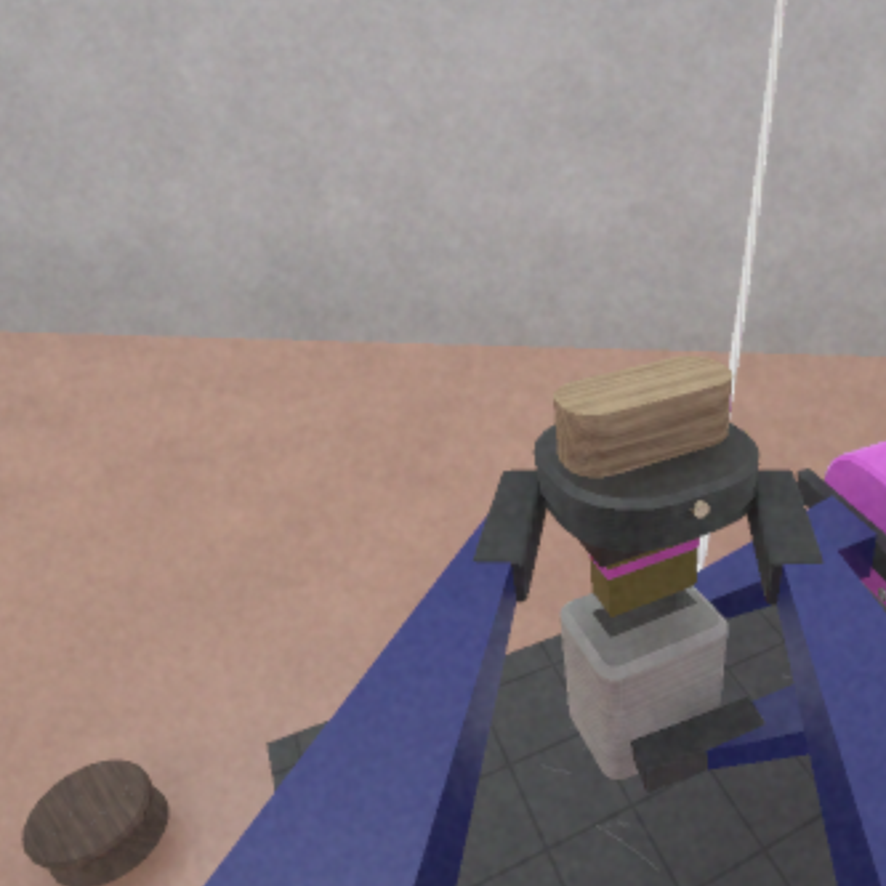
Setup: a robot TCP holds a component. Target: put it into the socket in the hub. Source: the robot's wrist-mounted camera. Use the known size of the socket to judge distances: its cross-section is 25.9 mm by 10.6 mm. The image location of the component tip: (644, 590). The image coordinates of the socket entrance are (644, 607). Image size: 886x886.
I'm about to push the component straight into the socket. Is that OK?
Yes. It's lined up and straight, so guide it straight in.
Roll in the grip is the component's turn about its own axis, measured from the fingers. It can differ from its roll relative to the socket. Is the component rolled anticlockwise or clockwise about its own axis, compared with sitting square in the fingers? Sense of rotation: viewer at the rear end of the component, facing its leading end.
anticlockwise
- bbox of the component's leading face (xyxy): [594, 565, 693, 617]
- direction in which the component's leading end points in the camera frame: [0.04, 0.82, 0.57]
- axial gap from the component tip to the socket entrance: 5.9 mm
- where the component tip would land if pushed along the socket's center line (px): (644, 607)
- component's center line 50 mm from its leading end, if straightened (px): (644, 412)
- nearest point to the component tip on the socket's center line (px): (644, 590)
